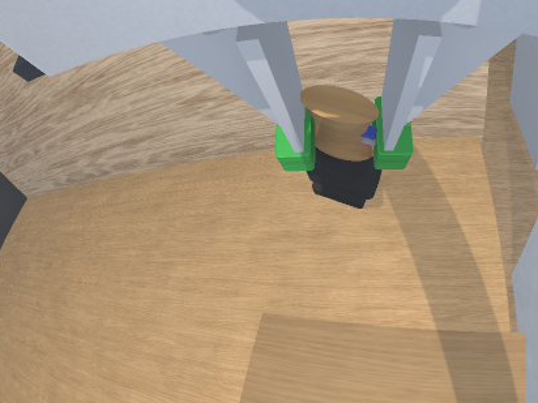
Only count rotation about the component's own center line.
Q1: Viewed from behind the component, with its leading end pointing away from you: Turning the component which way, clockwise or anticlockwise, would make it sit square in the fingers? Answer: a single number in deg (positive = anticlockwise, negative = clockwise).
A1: 20
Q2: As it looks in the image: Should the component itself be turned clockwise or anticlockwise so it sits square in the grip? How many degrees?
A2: anticlockwise, 20°
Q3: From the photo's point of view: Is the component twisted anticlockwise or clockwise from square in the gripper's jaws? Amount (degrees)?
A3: clockwise, 20°
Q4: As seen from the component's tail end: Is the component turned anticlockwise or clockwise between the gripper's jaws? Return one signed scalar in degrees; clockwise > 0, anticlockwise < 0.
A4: 20
